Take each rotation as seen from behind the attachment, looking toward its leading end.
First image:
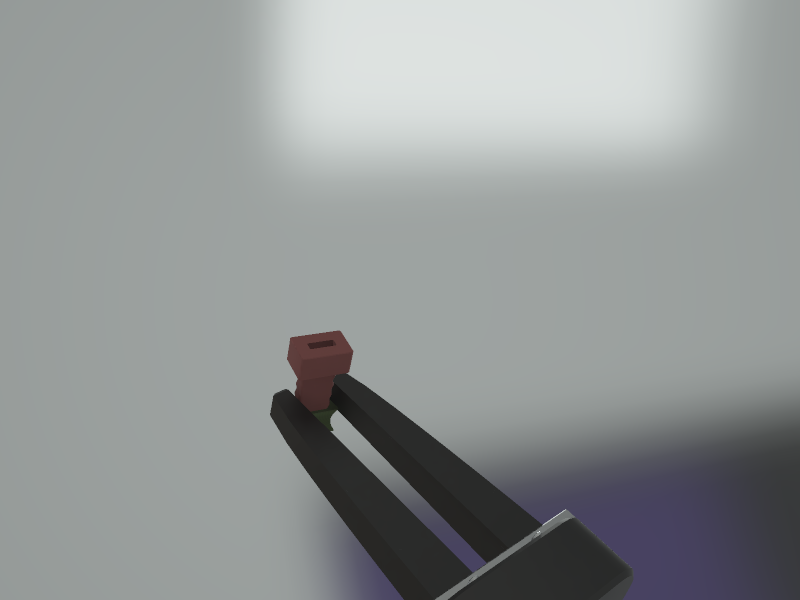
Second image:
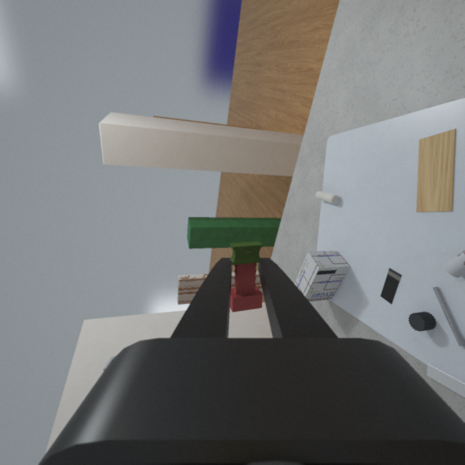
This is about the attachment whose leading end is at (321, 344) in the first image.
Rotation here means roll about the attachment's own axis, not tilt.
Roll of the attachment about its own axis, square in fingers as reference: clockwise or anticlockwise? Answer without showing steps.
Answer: Anticlockwise
